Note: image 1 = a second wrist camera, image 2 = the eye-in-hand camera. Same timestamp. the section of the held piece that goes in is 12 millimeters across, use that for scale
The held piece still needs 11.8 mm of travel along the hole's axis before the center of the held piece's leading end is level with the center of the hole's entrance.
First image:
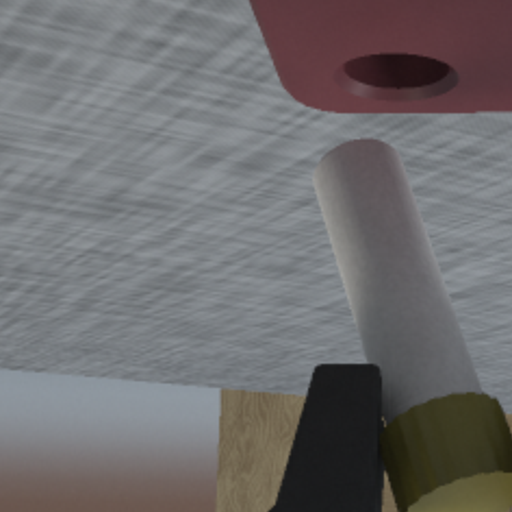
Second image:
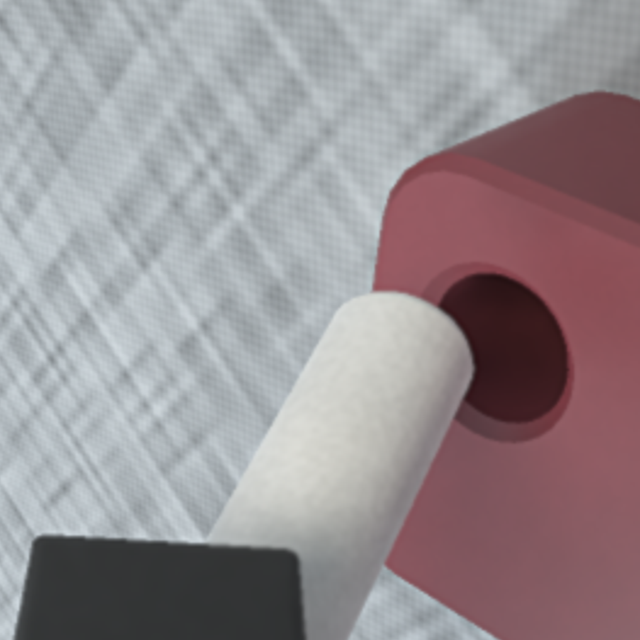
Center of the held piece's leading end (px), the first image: (355, 165)
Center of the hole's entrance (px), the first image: (396, 78)
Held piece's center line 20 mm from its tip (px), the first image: (395, 289)
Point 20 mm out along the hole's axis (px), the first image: (394, 224)
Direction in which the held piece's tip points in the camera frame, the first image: [-0.29, -0.81, 0.51]
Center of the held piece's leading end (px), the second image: (405, 342)
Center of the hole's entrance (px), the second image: (489, 354)
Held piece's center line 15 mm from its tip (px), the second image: (333, 479)
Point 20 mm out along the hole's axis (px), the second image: (341, 441)
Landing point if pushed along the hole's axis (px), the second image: (490, 296)
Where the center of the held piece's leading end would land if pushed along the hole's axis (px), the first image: (357, 81)

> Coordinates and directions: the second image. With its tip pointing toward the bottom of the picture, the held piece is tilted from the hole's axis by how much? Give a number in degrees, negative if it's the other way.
-25.4

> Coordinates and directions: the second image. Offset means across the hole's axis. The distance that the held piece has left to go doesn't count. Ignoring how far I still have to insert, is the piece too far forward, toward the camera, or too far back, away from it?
It's too far forward.

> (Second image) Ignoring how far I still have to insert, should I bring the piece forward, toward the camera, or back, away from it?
I should bring it back.

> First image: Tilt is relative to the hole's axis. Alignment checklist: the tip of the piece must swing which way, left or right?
right

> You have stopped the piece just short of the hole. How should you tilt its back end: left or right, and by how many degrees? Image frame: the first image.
Left, 15.5°
